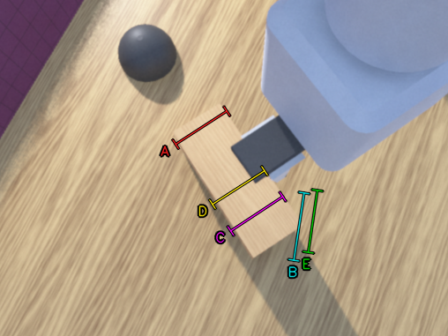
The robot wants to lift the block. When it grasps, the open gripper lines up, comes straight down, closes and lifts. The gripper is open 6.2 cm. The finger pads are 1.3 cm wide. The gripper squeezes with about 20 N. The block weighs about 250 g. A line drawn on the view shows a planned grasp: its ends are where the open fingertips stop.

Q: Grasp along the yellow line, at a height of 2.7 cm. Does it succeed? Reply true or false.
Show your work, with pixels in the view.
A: Open fingertips: (212, 204) and (264, 170)
Way in: clear.
The fingers overlap it by 2.9 cm from their tips.
Width at the pads: 5.3 cm
Once gripped, the pads press on it head-on.
Weight: about 250 g
Center of mass: (236, 183), 0.4 cm horizontally from the middle of where it's gripped
The pads can hold that.
Answer: true
